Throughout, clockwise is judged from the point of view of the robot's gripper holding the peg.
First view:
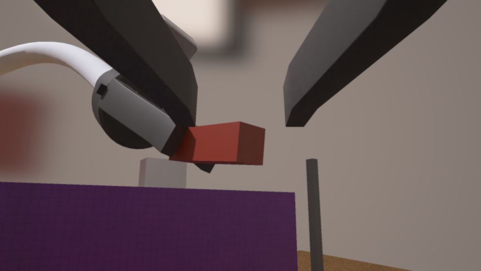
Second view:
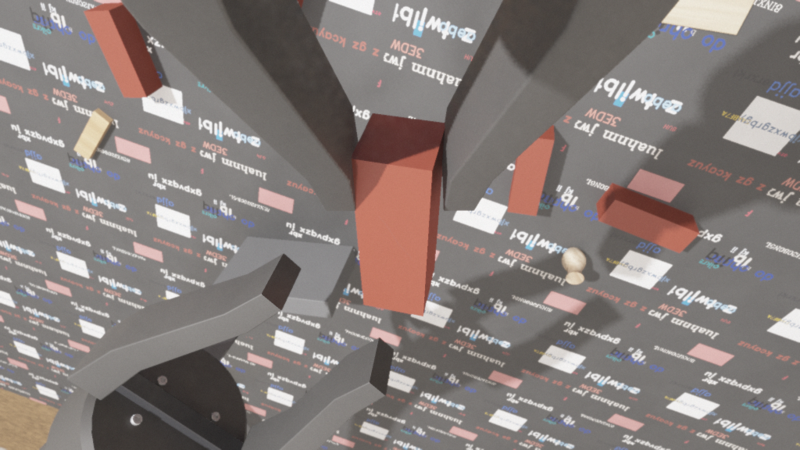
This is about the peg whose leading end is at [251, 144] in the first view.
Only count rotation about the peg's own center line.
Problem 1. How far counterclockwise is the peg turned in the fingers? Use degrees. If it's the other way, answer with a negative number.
-13.3
